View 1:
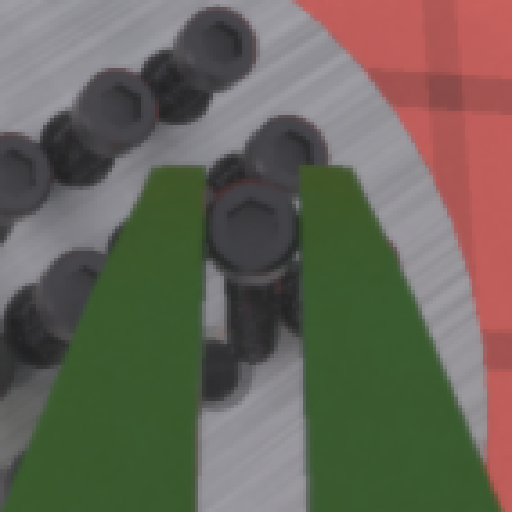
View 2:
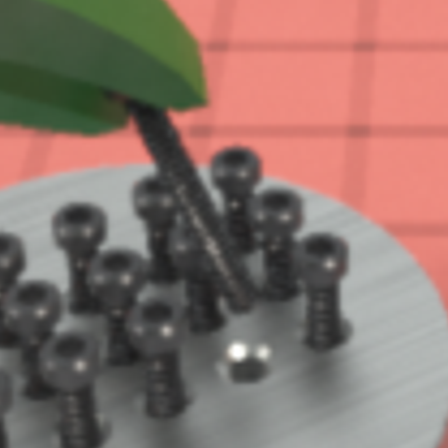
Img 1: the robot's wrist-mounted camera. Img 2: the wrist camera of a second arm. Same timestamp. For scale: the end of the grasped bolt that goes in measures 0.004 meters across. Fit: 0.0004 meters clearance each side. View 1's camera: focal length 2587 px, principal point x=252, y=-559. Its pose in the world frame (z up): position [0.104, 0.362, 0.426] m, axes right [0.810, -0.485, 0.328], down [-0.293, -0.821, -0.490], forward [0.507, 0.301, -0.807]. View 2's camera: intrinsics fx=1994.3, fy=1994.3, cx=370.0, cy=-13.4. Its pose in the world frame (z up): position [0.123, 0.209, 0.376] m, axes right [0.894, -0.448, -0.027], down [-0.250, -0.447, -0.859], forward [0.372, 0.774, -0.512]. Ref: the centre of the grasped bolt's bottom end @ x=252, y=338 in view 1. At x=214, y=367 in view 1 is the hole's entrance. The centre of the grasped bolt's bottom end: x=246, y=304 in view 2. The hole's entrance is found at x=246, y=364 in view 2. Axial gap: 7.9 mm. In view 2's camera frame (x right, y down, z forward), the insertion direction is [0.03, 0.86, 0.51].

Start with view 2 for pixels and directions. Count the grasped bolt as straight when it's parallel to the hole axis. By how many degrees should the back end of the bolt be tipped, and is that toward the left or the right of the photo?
19°, toward the right.
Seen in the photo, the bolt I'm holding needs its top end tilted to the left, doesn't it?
No
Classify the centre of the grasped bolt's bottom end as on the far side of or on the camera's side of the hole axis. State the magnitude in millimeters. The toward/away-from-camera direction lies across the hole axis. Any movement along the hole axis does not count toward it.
Far side, 0.5 mm
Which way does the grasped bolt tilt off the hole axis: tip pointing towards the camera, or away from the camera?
Towards
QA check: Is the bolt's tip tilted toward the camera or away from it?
The tip is tilted 4° toward the camera.
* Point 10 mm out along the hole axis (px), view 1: x=257, y=341
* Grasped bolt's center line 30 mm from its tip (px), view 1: x=252, y=235
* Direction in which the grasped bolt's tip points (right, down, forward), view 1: [0.00, 0.52, 0.85]
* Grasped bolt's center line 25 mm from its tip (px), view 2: x=151, y=120
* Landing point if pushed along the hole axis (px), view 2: x=250, y=360
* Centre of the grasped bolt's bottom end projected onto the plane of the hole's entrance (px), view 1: x=218, y=359
